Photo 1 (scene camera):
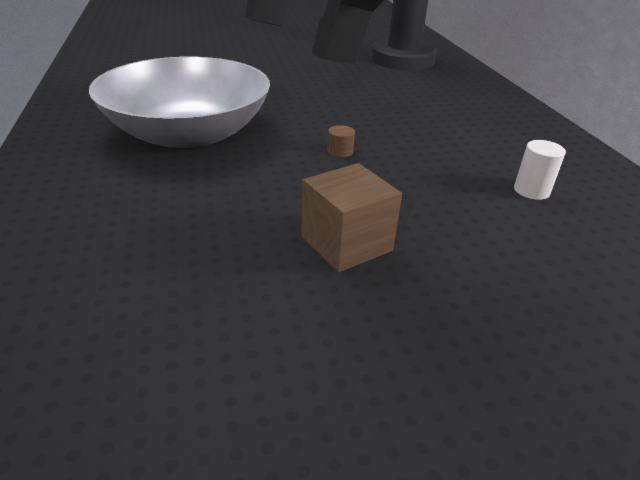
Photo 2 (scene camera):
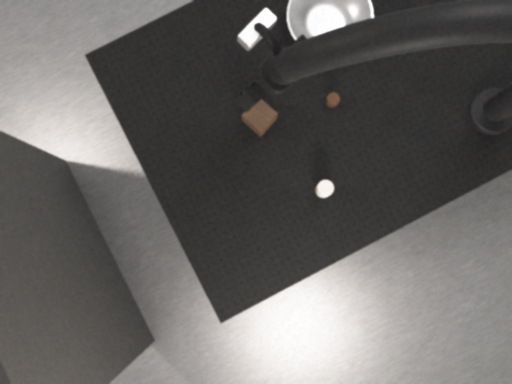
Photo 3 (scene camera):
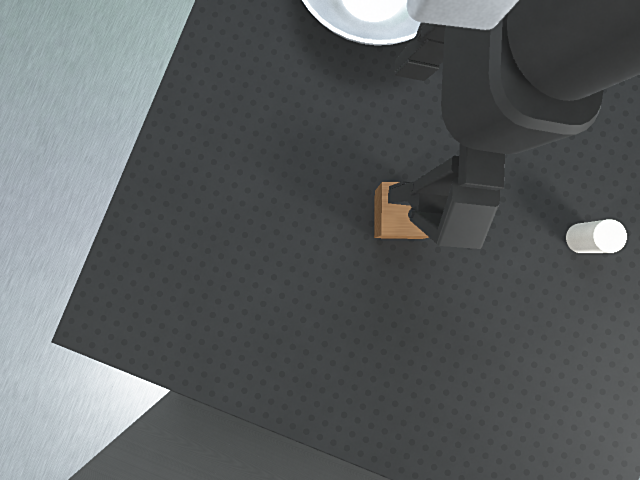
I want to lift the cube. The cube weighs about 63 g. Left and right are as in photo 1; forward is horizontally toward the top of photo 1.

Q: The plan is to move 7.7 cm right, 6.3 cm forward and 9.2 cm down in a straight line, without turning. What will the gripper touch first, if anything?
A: Nothing
